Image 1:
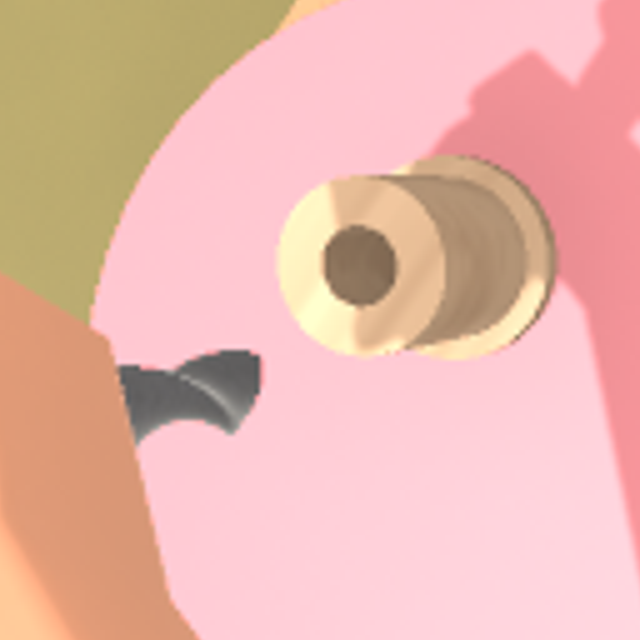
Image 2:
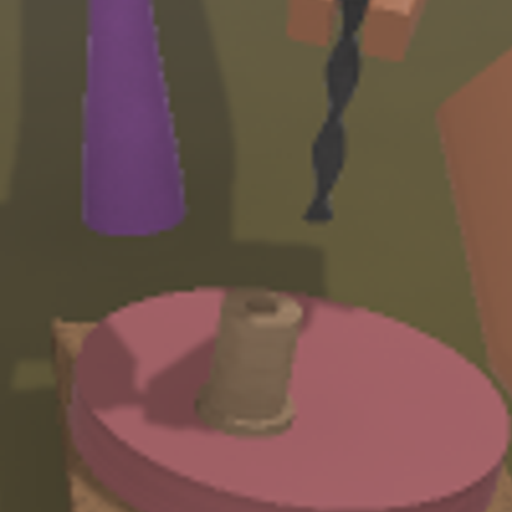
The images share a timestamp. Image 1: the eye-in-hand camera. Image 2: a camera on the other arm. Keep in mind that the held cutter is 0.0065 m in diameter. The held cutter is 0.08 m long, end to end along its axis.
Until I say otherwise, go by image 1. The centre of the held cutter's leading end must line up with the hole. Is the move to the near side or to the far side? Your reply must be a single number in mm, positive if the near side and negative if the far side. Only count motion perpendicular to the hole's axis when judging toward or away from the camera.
3.9
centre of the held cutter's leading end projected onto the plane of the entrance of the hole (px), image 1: [336, 369]
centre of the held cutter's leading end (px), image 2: [317, 219]
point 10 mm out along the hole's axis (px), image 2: [270, 260]
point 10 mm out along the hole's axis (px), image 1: [309, 270]
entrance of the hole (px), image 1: [358, 265]
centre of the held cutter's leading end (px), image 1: [242, 389]
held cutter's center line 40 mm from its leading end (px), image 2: [351, 18]
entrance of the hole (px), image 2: [262, 307]
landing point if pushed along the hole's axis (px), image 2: [302, 301]
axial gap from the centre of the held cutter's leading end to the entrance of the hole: 17.7 mm
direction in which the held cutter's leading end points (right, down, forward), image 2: [-0.14, 0.94, 0.32]
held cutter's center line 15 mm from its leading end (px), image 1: [147, 407]
